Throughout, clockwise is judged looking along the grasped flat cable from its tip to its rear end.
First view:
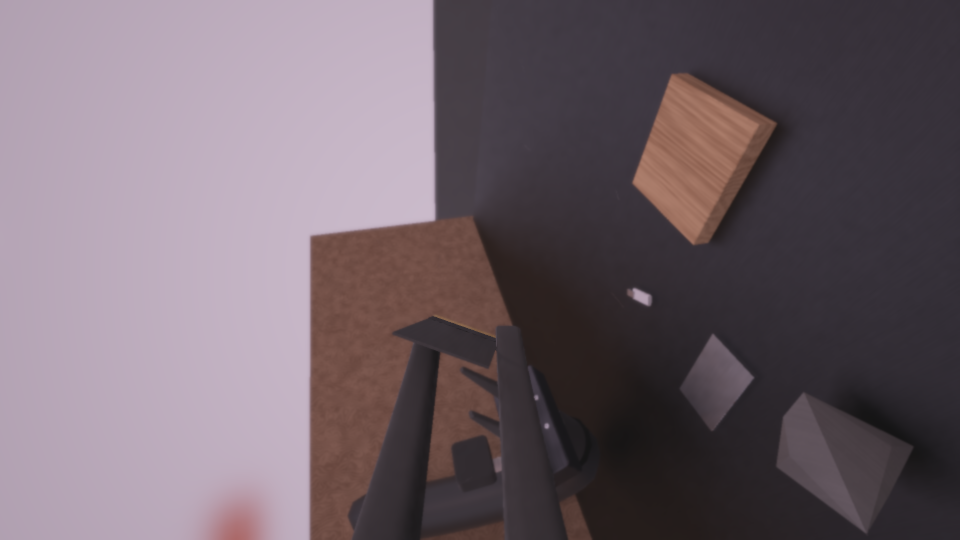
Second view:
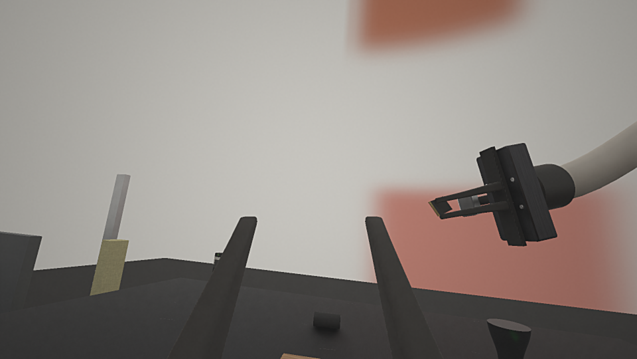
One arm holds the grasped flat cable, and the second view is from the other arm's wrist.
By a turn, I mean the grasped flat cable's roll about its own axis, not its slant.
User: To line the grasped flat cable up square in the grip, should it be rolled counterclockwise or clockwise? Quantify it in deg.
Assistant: clockwise, 19°
